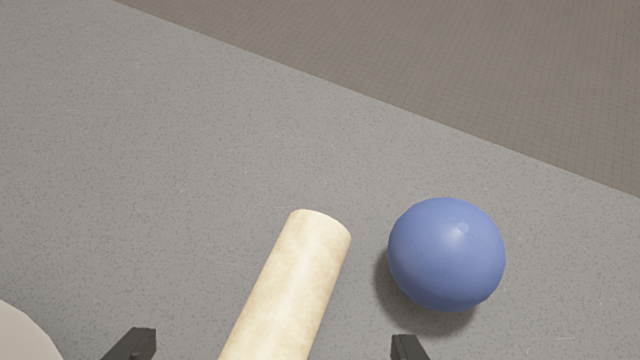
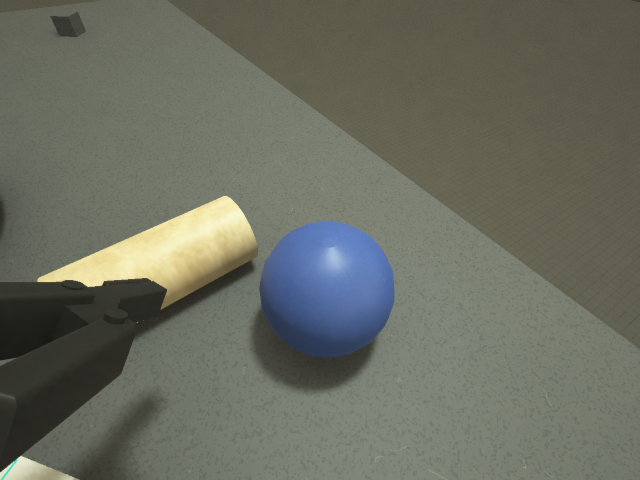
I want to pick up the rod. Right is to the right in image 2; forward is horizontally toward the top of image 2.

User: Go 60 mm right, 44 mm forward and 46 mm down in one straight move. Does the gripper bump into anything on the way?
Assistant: Yes.
